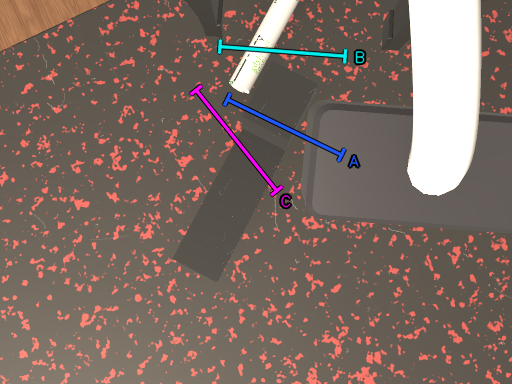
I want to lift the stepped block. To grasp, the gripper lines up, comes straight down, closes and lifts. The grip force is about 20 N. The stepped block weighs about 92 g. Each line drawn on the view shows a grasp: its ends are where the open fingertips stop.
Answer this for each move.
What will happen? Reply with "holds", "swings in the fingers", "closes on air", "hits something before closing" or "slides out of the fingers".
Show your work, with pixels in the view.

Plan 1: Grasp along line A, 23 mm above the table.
Open fingertips: [227, 99] and [341, 155]
Way in: clear.
The fingers overlap it by 20 mm from their tips.
Width at the pads: 33 mm
Once gripped, the pads press on it about 5° from head-on.
Weight: about 92 g
Center of mass: [257, 151], 21 mm horizontally from the middle of where it's gripped
The pads can hold that.
Answer: holds
